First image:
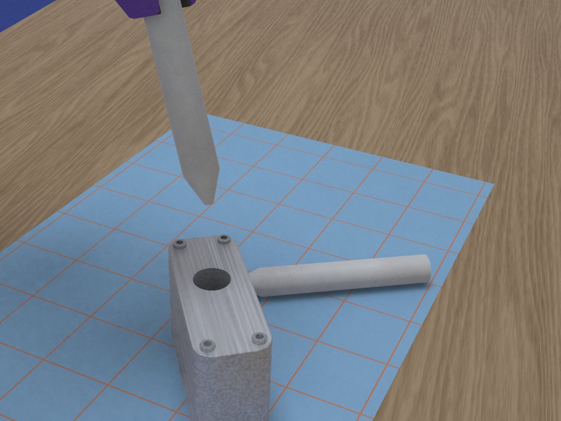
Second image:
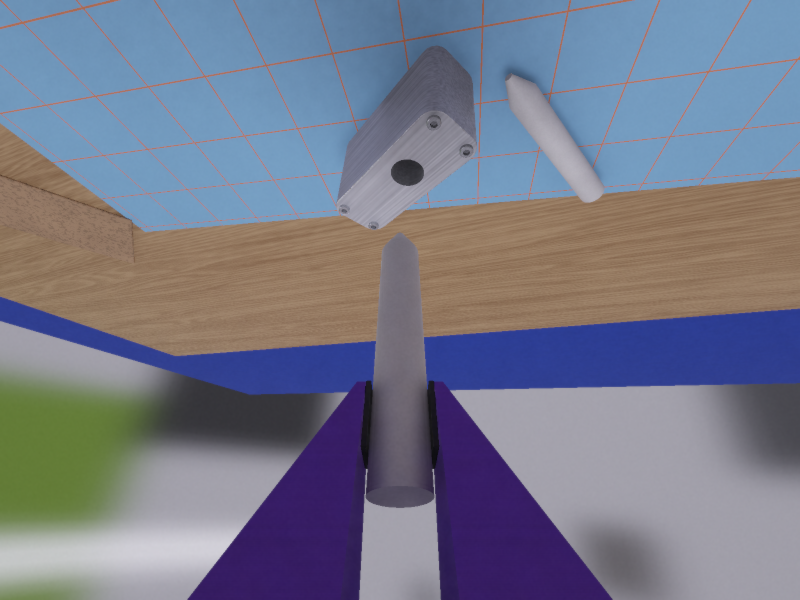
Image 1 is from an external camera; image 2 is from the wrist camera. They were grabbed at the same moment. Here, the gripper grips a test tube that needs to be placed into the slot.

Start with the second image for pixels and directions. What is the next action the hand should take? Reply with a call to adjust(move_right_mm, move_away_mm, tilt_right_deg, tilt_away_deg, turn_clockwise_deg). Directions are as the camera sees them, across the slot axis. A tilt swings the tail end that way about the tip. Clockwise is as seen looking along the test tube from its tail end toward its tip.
adjust(1.4, -0.1, -2, 19, 0)
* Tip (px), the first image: (209, 203)
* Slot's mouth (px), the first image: (211, 279)
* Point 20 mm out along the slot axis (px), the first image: (211, 239)
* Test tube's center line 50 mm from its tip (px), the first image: (178, 78)
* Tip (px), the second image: (399, 236)
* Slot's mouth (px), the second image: (407, 173)
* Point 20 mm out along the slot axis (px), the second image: (405, 205)
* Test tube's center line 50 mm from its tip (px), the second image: (399, 323)
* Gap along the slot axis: 0.0374 m
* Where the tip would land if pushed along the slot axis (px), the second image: (404, 173)
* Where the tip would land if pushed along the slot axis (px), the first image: (209, 280)
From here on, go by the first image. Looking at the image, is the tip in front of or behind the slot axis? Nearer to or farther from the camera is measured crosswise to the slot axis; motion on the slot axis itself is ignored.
In front
